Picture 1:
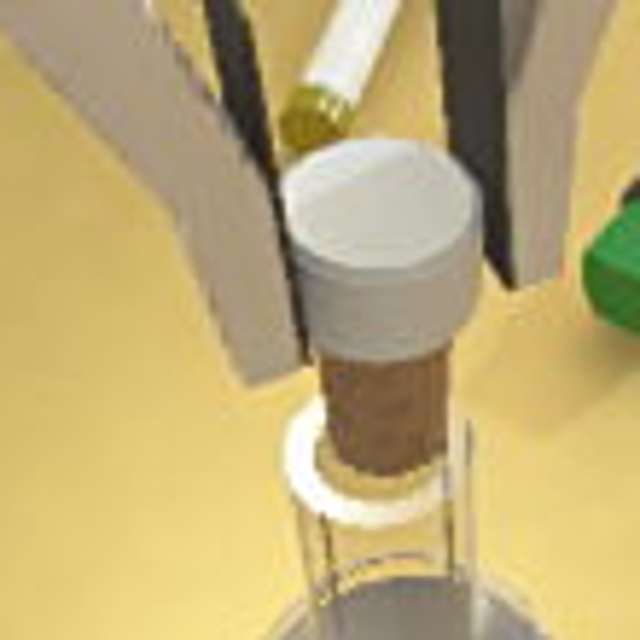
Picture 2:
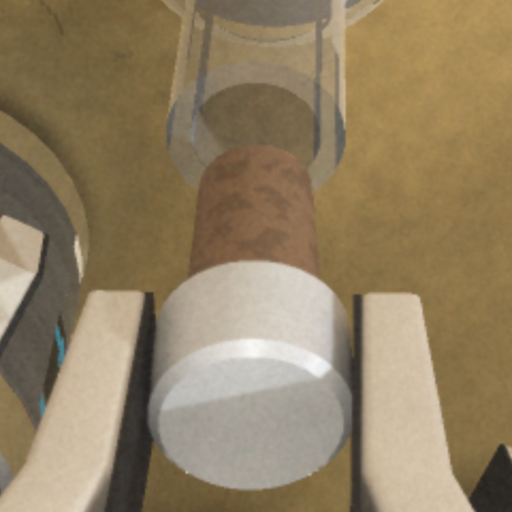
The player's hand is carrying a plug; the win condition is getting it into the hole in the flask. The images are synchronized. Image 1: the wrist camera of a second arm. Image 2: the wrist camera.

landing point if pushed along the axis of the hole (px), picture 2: (258, 155)
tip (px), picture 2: (255, 189)
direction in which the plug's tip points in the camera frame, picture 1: [-0.08, 0.70, 0.71]

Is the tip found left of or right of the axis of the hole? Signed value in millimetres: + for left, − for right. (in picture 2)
-0.4

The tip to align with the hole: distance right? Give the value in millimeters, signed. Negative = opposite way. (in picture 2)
-0.4
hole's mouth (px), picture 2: (255, 136)
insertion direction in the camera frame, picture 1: [-0.05, 0.71, 0.70]
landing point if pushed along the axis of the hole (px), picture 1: (391, 464)

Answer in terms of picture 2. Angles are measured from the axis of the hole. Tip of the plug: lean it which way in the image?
Right

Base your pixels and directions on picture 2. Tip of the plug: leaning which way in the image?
Left
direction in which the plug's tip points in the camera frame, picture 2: [-0.03, -0.47, 0.88]
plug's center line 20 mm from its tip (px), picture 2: (253, 329)
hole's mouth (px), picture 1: (380, 448)
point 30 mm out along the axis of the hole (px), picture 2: (241, 338)
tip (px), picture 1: (387, 429)

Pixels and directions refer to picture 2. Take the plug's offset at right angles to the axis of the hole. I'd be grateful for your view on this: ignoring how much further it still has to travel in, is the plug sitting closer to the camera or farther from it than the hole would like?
farther

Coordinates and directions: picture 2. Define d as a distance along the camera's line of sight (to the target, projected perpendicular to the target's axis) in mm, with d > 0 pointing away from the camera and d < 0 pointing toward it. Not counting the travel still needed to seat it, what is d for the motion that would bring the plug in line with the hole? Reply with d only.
-2.5
